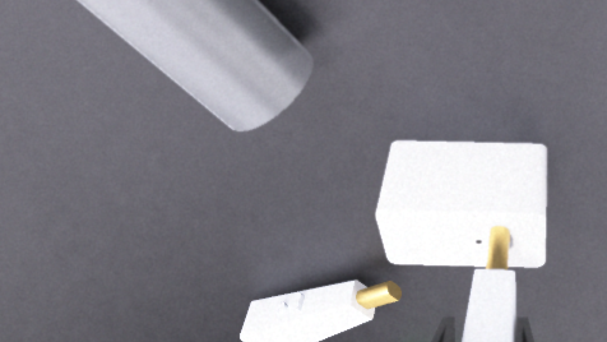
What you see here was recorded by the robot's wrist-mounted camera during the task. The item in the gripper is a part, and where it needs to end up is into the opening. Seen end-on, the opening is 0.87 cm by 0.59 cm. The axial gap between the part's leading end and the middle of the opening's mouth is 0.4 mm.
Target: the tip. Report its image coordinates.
(499, 233)

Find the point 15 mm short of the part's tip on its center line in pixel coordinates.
(495, 287)

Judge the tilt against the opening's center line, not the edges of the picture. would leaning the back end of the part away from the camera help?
no

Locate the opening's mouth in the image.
(501, 241)

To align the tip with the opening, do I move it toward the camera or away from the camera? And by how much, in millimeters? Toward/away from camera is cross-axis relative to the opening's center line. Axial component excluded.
4.7 mm away

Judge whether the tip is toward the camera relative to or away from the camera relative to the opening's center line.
Toward

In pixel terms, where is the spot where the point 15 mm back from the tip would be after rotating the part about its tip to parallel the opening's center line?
(495, 285)

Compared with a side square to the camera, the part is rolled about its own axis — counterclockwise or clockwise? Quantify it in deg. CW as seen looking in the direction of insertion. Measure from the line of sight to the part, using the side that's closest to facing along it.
4.7° counterclockwise

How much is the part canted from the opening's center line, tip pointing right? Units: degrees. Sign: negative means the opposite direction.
0.6

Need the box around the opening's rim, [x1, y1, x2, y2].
[490, 232, 512, 250]

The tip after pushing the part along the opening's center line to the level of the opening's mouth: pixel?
(499, 231)
